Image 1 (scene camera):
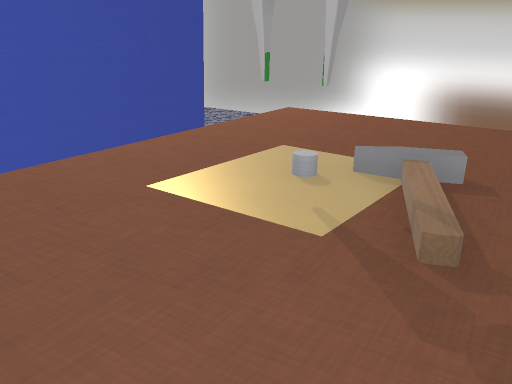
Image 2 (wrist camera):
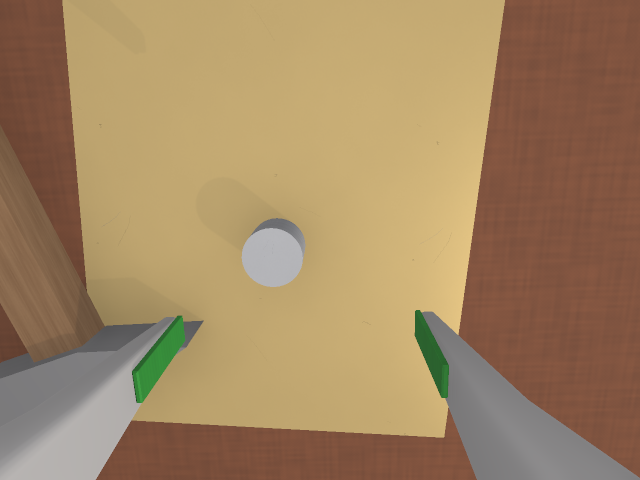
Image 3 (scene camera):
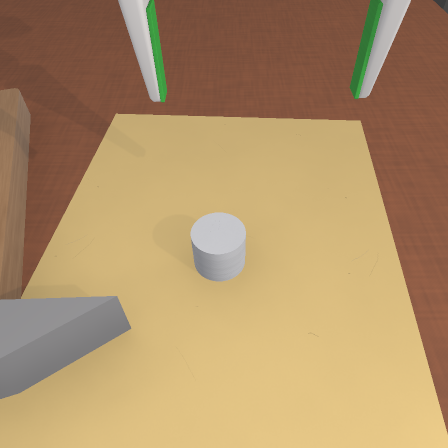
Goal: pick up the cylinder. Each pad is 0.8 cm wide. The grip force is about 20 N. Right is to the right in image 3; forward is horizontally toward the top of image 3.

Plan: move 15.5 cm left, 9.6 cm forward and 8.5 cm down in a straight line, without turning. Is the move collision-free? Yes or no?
No
